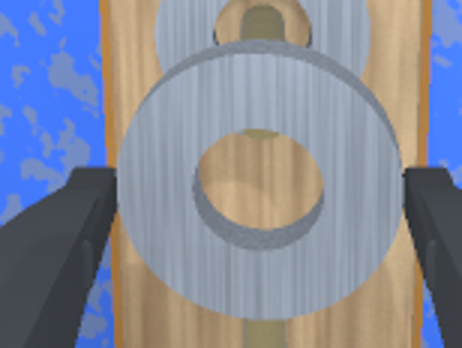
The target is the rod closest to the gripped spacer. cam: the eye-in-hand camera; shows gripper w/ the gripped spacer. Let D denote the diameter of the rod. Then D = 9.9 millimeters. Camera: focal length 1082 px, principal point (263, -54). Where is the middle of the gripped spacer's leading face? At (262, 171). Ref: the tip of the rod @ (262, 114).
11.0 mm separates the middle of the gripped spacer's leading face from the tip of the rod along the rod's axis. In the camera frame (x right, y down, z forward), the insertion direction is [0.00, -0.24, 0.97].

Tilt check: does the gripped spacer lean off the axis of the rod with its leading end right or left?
Right
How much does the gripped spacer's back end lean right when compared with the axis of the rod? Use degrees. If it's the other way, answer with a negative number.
-5
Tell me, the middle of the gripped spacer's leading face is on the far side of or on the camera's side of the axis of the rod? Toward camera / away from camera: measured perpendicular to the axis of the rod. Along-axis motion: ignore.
Far side
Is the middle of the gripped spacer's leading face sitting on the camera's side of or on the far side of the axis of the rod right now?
Far side
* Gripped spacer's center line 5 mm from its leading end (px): (259, 184)
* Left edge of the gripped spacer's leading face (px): (125, 165)
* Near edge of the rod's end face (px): (262, 88)
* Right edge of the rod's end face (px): (290, 114)
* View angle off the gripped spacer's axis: 26°
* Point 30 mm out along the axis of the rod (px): (262, 192)
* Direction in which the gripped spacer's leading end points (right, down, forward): [0.08, -0.23, 0.97]
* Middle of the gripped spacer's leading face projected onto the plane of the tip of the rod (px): (262, 144)
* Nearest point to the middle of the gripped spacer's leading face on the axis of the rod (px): (262, 140)
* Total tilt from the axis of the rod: 5°
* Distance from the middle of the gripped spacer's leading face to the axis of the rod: 0.56 cm
